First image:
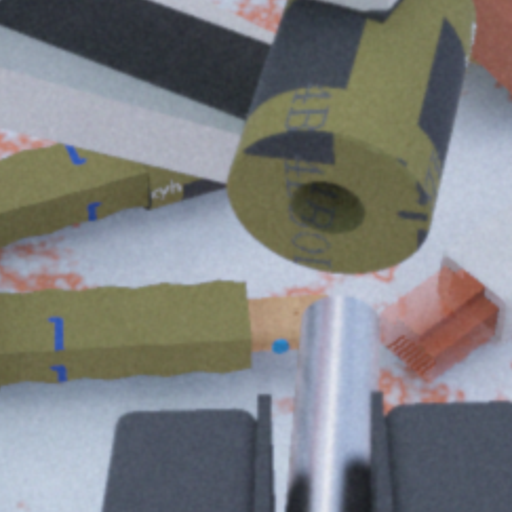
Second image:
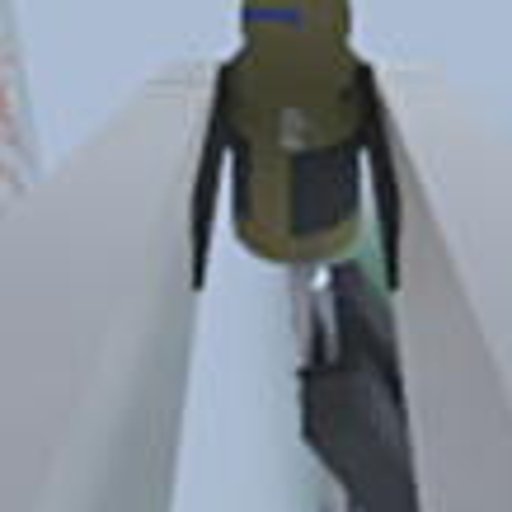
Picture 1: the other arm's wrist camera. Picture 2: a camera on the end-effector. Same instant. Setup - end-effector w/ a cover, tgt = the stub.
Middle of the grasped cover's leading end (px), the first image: (327, 208)
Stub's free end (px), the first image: (341, 314)
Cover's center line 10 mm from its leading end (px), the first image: (353, 115)
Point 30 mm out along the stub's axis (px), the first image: (357, 58)
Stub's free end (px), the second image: (305, 269)
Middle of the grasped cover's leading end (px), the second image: (295, 222)
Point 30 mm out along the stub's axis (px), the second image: (279, 104)
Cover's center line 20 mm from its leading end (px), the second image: (295, 86)
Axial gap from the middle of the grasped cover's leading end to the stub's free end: 11.4 mm
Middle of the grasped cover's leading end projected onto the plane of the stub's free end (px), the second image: (305, 280)
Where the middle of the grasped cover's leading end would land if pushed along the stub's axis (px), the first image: (319, 314)

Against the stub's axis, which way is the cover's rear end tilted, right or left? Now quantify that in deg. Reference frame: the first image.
9° right

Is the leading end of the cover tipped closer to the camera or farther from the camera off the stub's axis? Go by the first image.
Farther

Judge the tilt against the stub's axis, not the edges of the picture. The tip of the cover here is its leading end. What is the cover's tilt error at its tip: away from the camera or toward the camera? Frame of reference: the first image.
The tip is off by 7° away from the camera.

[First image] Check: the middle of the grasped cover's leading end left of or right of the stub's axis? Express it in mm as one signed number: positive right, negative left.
-1.6
